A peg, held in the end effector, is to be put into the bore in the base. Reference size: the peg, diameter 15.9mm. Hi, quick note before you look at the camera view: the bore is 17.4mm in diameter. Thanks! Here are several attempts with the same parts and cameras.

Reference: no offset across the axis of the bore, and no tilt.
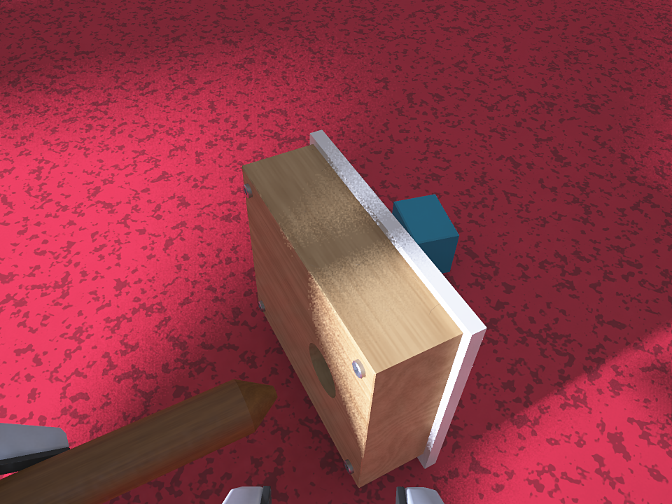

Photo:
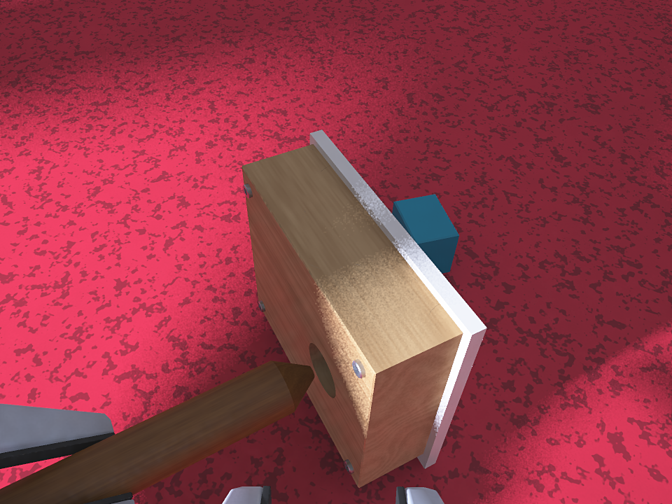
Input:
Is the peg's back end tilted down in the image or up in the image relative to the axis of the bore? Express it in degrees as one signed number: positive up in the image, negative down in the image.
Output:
-2
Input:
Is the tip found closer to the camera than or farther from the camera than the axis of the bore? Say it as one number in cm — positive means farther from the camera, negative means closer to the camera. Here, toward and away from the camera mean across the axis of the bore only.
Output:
-0.3
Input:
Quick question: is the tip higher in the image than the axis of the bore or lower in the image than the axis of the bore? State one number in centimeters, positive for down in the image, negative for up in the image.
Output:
-0.1
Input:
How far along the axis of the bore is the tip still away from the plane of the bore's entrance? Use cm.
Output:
0.4 cm

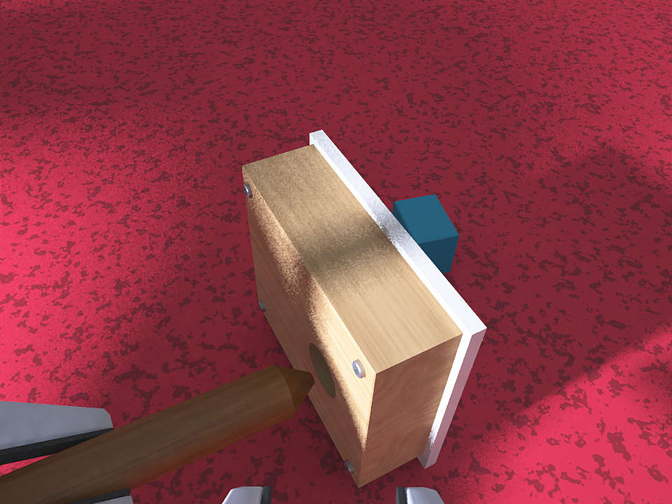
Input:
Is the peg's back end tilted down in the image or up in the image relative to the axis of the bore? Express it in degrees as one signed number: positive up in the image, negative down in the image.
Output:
+1
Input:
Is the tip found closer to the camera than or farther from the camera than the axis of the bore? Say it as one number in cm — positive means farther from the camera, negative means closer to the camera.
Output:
+0.2
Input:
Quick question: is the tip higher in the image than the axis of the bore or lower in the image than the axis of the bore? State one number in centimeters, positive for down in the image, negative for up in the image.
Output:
+0.1
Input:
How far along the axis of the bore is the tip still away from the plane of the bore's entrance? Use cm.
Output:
0.3 cm

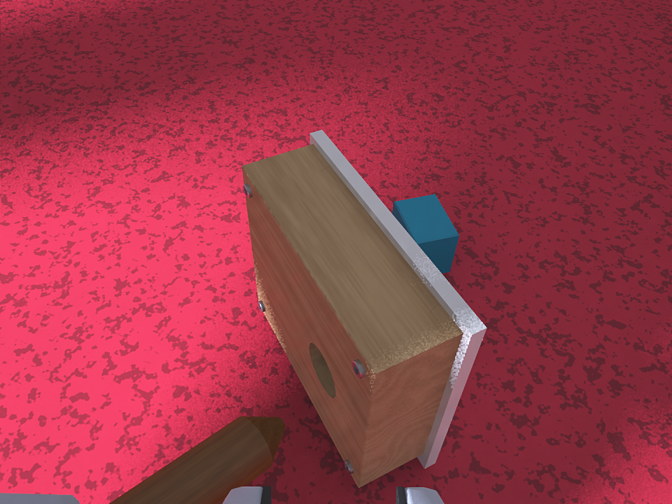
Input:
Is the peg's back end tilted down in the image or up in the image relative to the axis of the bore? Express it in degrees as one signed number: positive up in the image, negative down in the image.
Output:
-9
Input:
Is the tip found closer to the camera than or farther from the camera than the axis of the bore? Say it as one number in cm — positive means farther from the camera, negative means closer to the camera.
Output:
-0.1
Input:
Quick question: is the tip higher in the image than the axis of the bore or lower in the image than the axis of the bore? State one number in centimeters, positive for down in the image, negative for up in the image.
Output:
+0.9
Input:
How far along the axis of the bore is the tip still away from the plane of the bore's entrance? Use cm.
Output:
1.7 cm

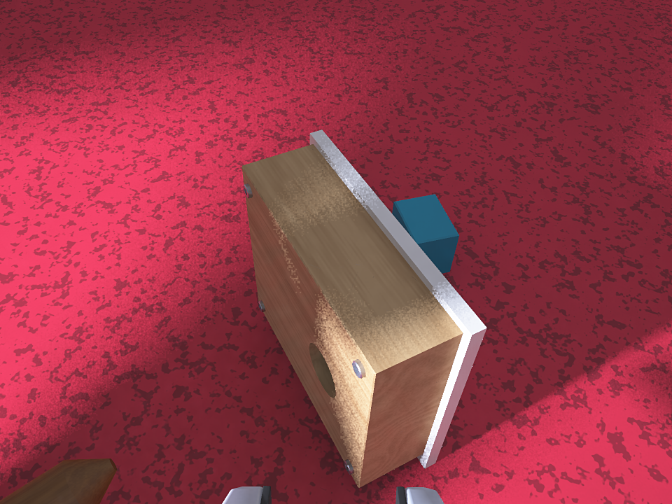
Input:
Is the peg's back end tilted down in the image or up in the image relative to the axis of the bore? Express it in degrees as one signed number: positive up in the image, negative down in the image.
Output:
-10
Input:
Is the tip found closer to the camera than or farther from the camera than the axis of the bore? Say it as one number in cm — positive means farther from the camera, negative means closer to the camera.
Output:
+0.2
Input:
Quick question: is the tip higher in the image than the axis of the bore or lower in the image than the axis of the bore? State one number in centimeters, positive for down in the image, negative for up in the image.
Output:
0.0
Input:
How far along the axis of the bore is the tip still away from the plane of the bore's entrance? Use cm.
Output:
6.1 cm

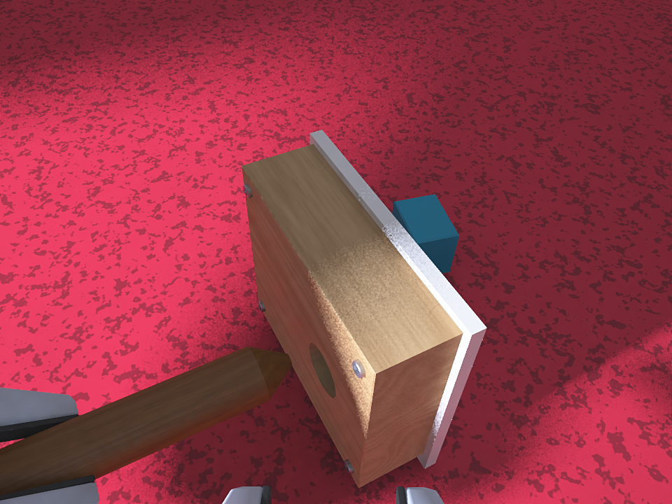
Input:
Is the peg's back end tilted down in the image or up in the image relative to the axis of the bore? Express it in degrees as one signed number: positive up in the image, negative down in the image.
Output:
0
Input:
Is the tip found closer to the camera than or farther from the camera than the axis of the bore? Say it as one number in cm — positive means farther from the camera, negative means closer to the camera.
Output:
-0.8
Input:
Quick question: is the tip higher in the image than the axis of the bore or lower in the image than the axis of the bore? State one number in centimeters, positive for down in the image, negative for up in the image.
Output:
-0.6
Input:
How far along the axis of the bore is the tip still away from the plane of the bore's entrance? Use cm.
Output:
0.9 cm

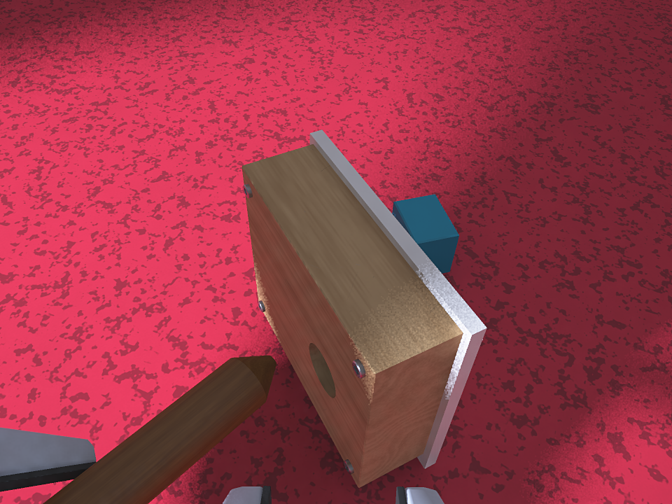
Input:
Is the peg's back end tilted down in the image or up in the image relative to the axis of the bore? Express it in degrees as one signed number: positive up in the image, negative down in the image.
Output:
-15
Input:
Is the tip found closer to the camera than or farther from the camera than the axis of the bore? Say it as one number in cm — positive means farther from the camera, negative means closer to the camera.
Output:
0.0
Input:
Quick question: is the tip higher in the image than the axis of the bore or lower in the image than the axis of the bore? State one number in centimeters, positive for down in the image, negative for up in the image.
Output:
-0.8
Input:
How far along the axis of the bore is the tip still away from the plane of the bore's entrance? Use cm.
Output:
1.2 cm

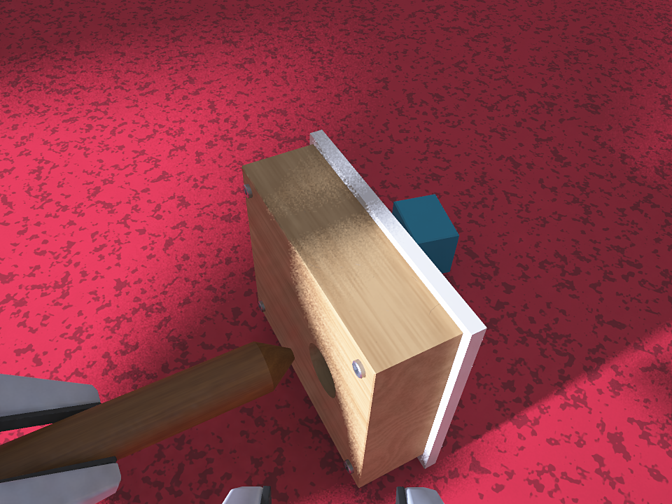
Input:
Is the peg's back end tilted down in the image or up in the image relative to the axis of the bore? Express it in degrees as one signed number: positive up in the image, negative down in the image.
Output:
0
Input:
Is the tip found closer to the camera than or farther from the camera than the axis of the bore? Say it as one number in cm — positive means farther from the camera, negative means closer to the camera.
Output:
+0.6
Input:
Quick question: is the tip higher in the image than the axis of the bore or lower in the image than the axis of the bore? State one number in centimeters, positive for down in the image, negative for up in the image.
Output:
-0.8
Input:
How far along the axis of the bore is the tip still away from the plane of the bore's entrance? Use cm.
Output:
0.5 cm
